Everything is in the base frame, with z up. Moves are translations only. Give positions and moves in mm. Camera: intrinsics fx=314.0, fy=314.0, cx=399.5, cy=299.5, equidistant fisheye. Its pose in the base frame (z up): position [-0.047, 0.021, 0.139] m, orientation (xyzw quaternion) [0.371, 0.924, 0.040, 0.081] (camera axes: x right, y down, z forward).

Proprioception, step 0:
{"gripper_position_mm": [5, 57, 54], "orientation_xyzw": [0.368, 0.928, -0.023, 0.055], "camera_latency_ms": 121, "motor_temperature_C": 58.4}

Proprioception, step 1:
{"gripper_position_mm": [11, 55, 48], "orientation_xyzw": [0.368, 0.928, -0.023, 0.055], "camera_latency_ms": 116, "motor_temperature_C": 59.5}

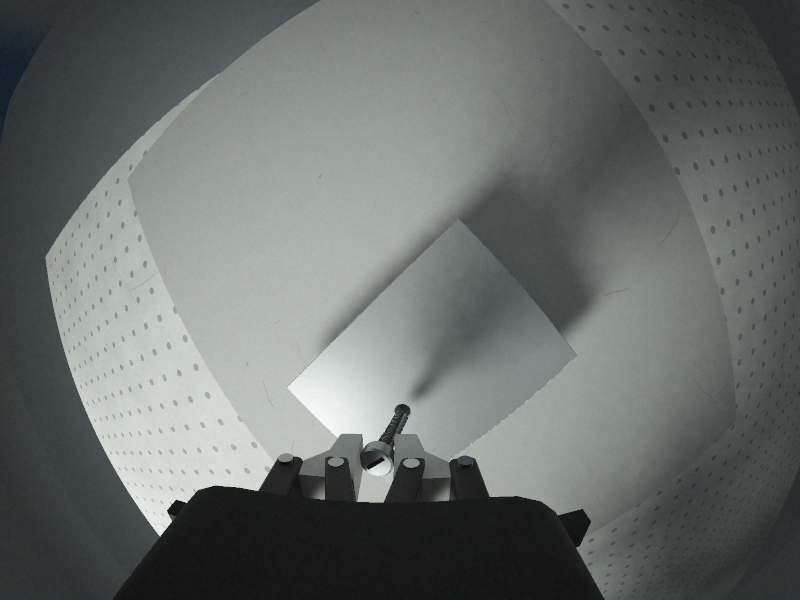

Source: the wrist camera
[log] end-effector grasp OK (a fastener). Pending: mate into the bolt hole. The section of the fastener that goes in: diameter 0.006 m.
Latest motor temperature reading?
59.5 C
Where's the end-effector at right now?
[11, 55, 48]
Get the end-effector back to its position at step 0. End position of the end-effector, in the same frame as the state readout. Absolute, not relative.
[5, 57, 54]
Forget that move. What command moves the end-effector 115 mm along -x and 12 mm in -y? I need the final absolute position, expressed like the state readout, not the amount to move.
[-104, 43, 48]
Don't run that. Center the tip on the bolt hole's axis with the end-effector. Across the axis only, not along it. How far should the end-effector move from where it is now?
[0, 1, 0]
